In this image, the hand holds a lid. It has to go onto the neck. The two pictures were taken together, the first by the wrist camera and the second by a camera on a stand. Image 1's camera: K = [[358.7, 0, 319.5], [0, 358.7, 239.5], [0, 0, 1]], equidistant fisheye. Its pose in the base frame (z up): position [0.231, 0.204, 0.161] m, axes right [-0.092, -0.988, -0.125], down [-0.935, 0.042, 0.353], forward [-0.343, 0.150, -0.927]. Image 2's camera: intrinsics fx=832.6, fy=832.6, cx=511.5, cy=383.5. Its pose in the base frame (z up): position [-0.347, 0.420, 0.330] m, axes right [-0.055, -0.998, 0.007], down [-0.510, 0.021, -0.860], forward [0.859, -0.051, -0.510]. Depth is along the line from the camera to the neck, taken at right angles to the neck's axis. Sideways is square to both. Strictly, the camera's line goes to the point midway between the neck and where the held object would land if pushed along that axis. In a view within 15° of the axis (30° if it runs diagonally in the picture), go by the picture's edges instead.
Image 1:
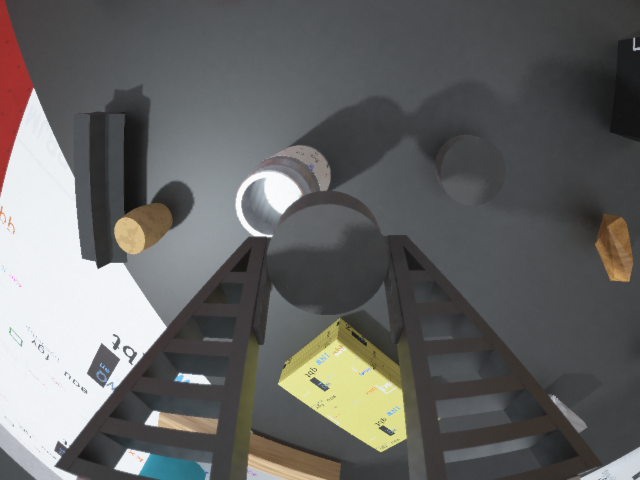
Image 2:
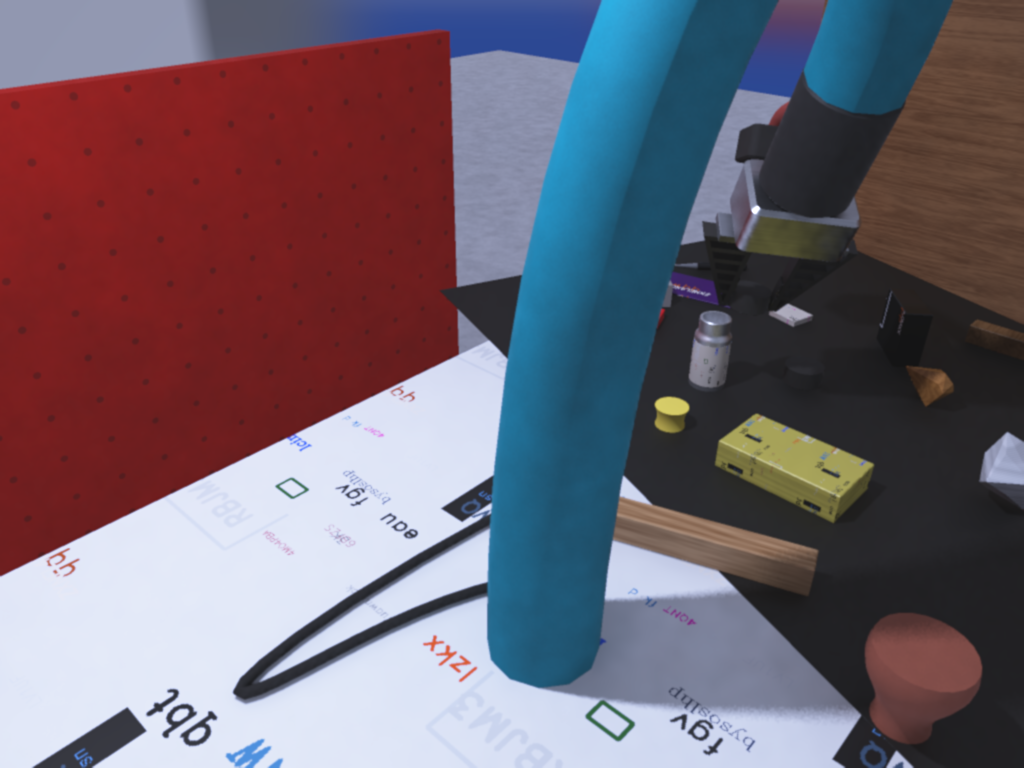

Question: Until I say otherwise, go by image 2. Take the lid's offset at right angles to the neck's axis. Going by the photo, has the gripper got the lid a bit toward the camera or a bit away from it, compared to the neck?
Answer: A bit toward the camera, 1.1 mm.
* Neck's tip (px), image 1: [269, 207]
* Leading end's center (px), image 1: [327, 242]
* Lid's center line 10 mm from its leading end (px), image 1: [327, 257]
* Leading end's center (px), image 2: [746, 306]
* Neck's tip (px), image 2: [715, 317]
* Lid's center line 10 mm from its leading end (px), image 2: [750, 293]
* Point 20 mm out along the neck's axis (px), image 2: [719, 293]
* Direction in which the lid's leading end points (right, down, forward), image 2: [-0.12, 0.85, 0.52]
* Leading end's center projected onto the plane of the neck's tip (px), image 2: [743, 321]
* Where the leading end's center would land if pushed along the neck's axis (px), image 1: [331, 227]
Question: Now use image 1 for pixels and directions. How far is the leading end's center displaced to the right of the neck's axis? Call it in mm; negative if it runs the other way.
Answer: 19.9
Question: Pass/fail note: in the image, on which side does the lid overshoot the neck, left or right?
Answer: Right
